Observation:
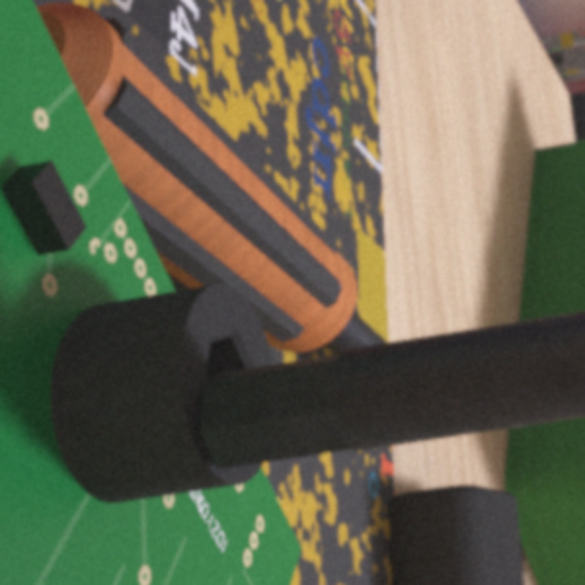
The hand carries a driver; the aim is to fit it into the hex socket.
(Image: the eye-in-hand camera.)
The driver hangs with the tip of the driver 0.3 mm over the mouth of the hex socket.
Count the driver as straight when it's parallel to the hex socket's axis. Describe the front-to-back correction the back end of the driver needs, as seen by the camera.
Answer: Leaning toward the camera
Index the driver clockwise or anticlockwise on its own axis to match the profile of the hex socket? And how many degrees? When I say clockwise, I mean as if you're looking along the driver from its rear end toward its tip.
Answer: 0 deg
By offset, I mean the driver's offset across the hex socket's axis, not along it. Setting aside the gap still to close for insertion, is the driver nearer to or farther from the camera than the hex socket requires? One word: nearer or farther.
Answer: nearer
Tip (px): (215, 420)
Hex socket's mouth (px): (232, 382)
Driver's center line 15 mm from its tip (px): (421, 388)
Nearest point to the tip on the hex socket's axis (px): (235, 381)
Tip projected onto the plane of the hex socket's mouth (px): (212, 421)
